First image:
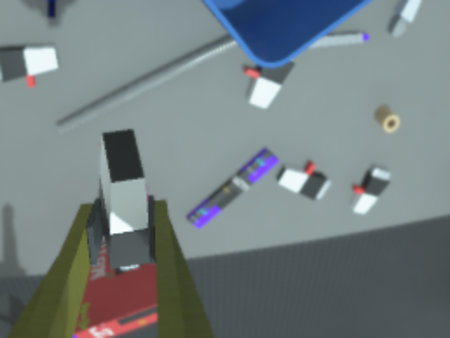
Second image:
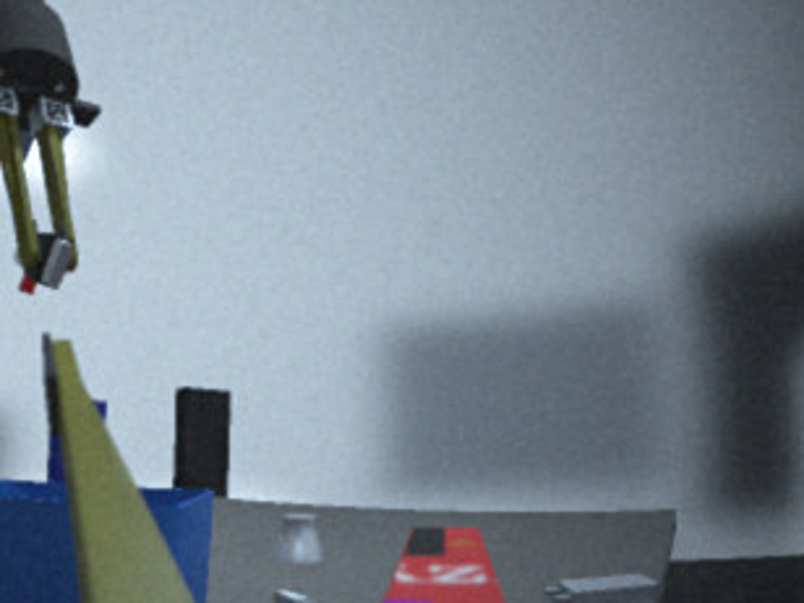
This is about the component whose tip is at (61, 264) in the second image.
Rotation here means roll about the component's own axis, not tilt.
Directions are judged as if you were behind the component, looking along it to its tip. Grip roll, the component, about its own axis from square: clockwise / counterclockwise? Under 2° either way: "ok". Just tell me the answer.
counterclockwise

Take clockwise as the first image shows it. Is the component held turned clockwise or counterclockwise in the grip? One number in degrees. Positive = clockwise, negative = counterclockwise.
-10

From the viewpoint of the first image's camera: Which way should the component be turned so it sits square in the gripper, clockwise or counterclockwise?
clockwise
